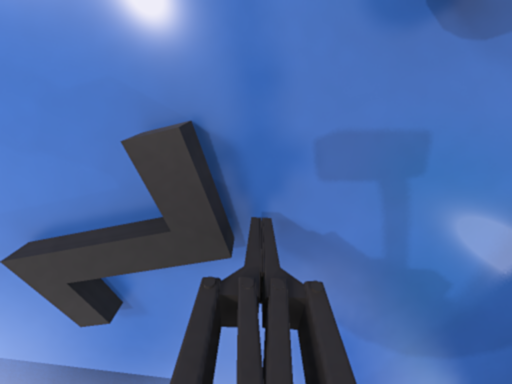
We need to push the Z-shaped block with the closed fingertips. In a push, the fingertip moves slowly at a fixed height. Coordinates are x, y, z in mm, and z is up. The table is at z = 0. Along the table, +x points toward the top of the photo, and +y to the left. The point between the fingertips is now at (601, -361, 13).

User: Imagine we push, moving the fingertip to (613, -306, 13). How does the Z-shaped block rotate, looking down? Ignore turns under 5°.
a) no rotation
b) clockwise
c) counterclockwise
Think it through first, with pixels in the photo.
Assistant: The push goes from (260, 232) to (171, 215).
In the photo, it goes mostly left.
The center of mass is at (122, 249). Projected to the push's height, it's at (118, 253).
The push's line passes above the center of mass.
Pushing left, above the center of mass, turns it counterclockwise.
Answer: c

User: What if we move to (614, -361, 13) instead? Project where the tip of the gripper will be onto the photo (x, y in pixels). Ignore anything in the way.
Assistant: (260, 215)

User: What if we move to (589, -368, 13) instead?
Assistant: (270, 246)

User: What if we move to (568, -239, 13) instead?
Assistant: (93, 265)

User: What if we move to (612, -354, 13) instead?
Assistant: (249, 218)

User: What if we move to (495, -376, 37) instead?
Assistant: (278, 354)
